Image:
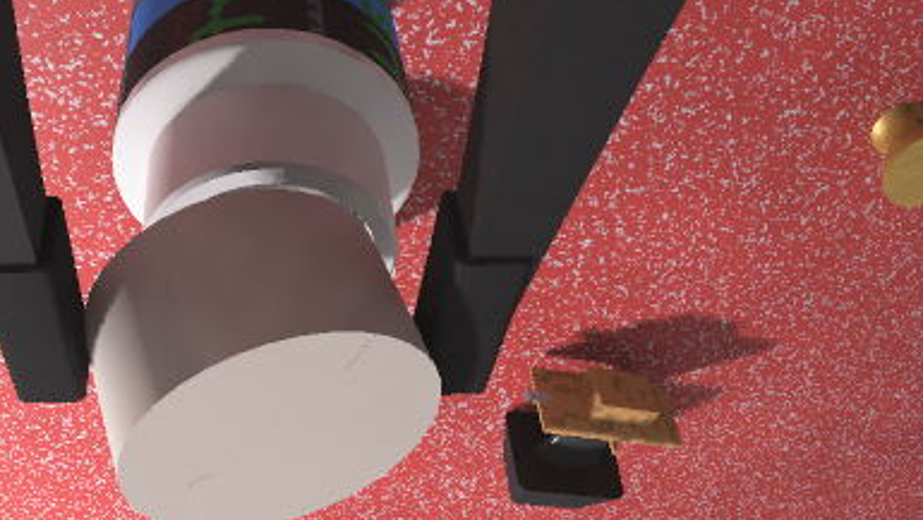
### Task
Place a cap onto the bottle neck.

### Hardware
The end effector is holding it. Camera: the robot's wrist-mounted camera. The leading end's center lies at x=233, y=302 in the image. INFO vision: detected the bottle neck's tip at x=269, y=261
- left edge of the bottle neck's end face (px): x=145, y=264
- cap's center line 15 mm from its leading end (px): x=261, y=382
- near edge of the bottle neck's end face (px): x=269, y=169
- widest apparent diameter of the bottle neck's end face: 248 px
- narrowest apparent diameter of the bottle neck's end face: 169 px
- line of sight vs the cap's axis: 51 deg
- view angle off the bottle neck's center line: 47 deg
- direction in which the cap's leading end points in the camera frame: [-0.27, -0.74, 0.61]

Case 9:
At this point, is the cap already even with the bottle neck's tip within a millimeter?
no
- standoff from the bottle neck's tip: 13.7 mm
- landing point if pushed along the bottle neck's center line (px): x=233, y=236

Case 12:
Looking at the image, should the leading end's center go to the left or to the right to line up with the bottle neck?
right

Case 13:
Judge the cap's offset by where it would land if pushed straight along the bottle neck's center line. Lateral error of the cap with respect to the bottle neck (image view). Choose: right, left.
Left

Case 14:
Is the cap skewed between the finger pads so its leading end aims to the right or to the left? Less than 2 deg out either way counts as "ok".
left

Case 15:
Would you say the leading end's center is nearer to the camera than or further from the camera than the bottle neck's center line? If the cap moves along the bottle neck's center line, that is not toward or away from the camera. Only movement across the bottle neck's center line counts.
nearer

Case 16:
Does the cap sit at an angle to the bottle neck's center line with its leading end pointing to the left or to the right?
left
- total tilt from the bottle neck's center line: 15 deg
